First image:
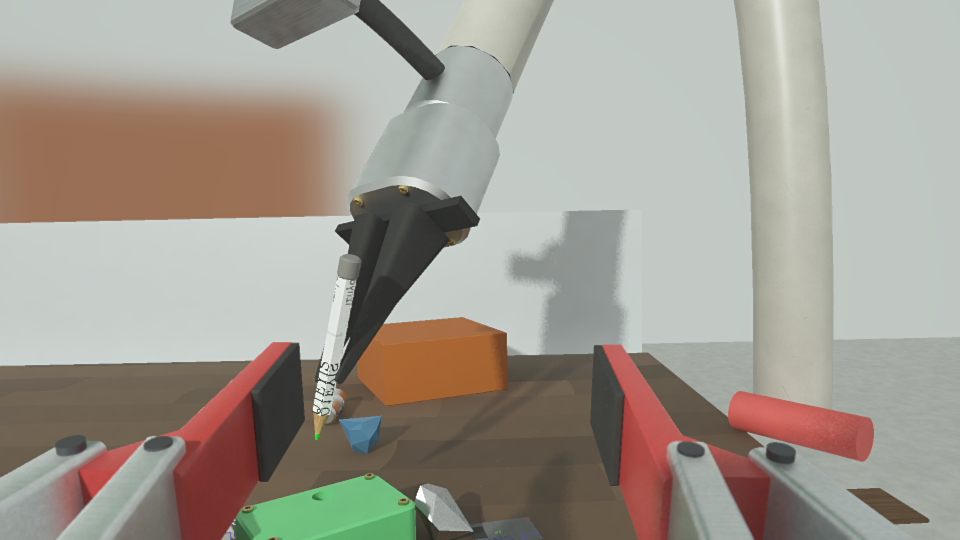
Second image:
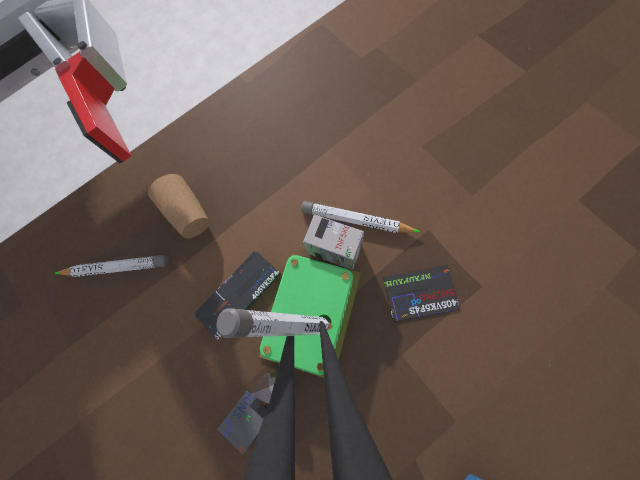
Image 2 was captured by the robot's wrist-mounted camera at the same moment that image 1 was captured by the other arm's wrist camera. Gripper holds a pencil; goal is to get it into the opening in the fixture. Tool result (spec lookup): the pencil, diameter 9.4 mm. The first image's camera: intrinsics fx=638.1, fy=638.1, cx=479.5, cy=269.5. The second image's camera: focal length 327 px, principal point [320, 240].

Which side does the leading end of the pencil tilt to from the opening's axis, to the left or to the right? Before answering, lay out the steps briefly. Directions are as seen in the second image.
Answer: Leading end at [332, 326]
50 mm back along its center line: [290, 325]
If it were straight, that would be at [327, 325]
The difference has a component of 38.0 px to the left
At about 2.31 px/mm, that's 38.0 / 2.31 = 16.5 mm
Its tail end leans asin(16.5 / 50) = 19° that way, so its leading end points to the right
So: right
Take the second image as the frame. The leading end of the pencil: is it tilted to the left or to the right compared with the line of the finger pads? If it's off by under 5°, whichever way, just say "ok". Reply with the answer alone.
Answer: right
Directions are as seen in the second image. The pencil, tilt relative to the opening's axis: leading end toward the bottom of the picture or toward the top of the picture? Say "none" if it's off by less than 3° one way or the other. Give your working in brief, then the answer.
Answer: Leading end at [332, 326]
50 mm back along its center line: [290, 325]
If it were straight, that would be at [327, 325]
The difference has a component of 0.3 px toward the top of the picture
At about 2.4 px/mm, that's 0.3 / 2.4 = 0.1 mm
Its tail end leans asin(0.1 / 50) = 0° that way
So: none
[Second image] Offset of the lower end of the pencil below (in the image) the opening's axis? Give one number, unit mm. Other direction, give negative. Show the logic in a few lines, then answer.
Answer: Leading end at [332, 326], opening at [323, 322]
Gap along the axis ≈ 24.9 mm
Pushed straight in, it lands at [334, 326]
Its miss has a component of 4.4 px toward the bottom of the picture
Scale that way ≈ 1.6 px/mm
Offset = 4.4 / 1.6 = 2.8 mm
So: 2.8
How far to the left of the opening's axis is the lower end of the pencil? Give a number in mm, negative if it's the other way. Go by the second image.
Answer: -6.7
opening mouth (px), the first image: [322, 495]
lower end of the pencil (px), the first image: [316, 439]
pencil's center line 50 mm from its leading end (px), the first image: [334, 345]
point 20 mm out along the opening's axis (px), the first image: [320, 454]
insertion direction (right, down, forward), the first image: [0.02, 1.00, 0.08]
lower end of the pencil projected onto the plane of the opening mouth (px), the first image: [318, 490]
